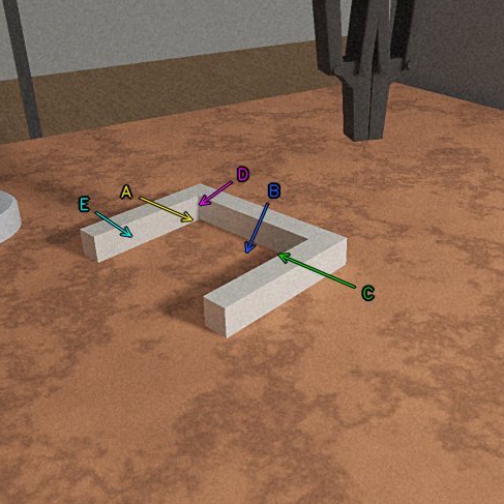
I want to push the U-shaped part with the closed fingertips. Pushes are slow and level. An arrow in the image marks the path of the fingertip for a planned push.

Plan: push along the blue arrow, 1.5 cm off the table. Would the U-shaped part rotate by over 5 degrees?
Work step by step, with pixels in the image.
The push goes from (267, 204) to (246, 251).
In the image, it goes mostly down.
The center of mass is at (227, 238). Projected to the push's height, it's at (227, 233).
The push's line passes right of the center of mass.
Pushing down, right of the center of mass, turns it clockwise.
Answer: Yes
